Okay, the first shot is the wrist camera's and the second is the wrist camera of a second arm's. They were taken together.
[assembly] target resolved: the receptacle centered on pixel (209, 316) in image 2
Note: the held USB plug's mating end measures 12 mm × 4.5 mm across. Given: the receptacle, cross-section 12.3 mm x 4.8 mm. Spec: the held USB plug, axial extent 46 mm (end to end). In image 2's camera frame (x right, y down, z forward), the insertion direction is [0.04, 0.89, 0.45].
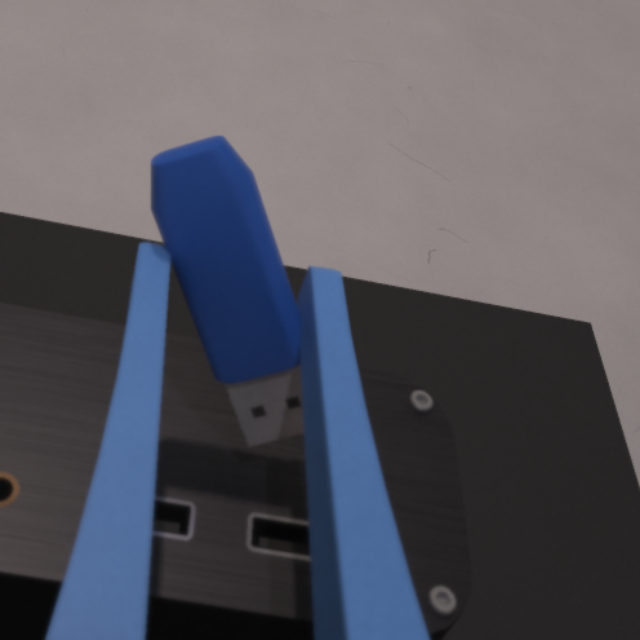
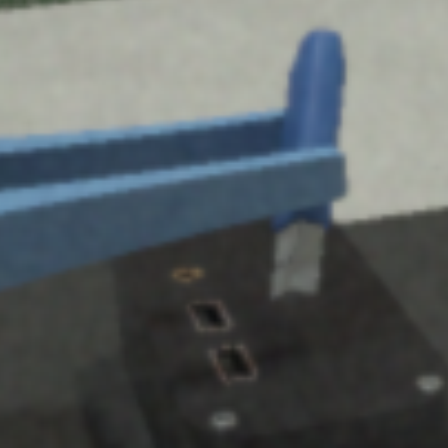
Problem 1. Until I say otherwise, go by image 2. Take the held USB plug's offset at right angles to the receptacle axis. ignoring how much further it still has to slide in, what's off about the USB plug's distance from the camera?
it's too close

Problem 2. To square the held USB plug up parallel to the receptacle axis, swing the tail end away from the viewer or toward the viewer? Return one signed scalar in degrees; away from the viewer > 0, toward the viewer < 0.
-33

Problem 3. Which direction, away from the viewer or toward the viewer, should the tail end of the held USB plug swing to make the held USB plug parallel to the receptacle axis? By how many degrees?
toward, 33 degrees

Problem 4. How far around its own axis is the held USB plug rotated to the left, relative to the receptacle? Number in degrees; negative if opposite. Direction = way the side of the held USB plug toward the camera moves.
-4

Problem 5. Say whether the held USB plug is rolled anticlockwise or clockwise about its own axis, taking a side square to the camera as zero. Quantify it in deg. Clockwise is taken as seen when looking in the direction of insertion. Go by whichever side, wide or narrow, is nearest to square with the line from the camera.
Hard to tell from this view: somewhere between 9 degrees anticlockwise and 39 degrees anticlockwise. I'd look again from closer, or from another side.

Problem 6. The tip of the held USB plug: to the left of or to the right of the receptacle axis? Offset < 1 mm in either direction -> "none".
right

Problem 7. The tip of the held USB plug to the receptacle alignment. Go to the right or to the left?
left
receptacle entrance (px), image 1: (147, 514)
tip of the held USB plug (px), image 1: (286, 429)
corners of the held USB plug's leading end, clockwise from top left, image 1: (248, 430), (324, 410), (326, 428), (248, 448)
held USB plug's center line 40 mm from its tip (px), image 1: (201, 190)
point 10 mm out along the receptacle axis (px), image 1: (157, 476)
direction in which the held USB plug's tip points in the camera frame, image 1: [0.30, 0.89, 0.34]
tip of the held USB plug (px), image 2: (293, 297)
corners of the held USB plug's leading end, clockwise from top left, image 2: (270, 299), (291, 290), (316, 294), (294, 303)
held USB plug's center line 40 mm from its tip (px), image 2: (317, 71)
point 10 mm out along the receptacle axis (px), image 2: (204, 264)
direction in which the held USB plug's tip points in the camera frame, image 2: [-0.10, 0.99, -0.12]
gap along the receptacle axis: 9 mm
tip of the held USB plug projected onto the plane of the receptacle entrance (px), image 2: (297, 344)
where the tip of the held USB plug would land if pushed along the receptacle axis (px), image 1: (273, 462)
